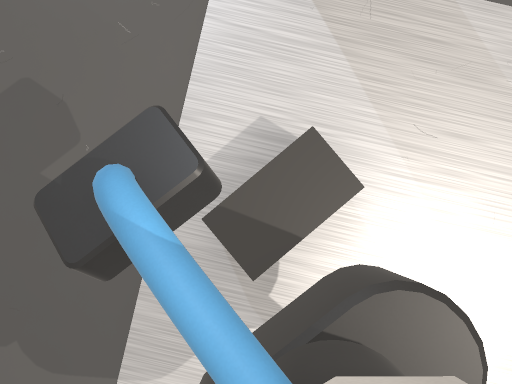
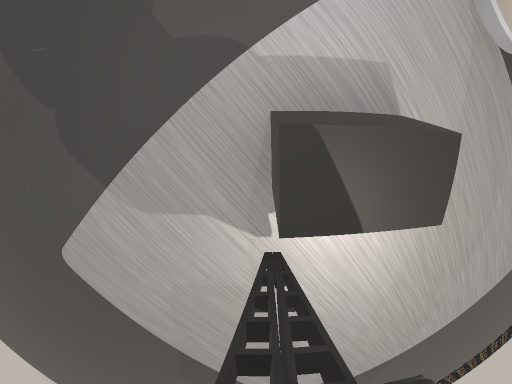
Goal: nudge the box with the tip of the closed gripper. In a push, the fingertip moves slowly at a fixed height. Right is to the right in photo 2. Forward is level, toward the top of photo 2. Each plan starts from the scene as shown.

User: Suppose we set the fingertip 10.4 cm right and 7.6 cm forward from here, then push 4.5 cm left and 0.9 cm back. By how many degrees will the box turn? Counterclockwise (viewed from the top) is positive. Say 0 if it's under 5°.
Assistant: 0

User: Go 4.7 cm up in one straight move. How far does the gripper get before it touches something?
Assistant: All the way

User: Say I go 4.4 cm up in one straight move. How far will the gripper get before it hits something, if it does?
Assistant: All the way

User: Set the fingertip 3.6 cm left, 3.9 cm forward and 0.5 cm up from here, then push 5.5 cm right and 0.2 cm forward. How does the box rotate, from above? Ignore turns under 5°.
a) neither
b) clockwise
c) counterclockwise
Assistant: c

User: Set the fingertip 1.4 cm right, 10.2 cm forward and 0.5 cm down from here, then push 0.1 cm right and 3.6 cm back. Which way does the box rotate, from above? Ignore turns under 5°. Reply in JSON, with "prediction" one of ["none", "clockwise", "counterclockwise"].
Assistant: {"prediction": "counterclockwise"}

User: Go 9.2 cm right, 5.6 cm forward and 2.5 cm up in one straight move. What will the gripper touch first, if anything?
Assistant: The box

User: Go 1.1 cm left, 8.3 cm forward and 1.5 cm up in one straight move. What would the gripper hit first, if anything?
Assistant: The box

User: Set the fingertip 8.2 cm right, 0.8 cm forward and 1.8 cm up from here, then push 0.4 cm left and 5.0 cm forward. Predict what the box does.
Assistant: It slides, and turns counterclockwise by about 20° (seen from above).

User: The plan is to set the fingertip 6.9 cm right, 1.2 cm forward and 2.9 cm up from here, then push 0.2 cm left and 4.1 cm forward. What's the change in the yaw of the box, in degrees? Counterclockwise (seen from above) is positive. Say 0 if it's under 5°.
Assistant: 16

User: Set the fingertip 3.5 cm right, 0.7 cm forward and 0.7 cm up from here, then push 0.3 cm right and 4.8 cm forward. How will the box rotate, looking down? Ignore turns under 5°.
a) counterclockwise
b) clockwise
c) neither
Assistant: c
